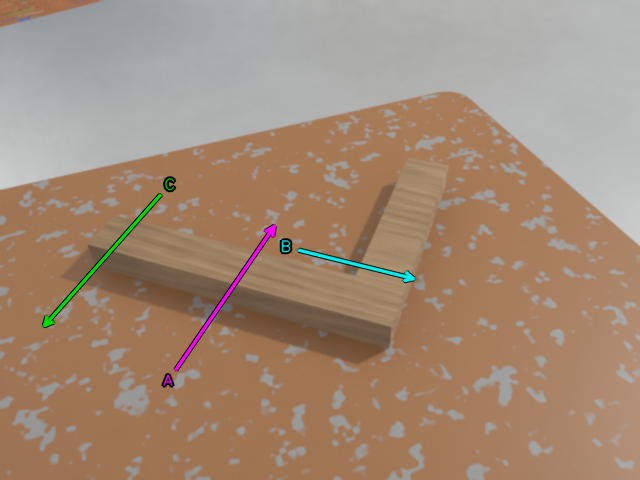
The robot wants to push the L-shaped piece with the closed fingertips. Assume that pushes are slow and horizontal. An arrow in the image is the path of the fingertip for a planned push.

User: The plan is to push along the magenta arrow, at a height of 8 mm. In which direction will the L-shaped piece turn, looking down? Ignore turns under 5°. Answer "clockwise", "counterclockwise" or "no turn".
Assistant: clockwise

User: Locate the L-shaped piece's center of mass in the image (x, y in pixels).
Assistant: (309, 255)
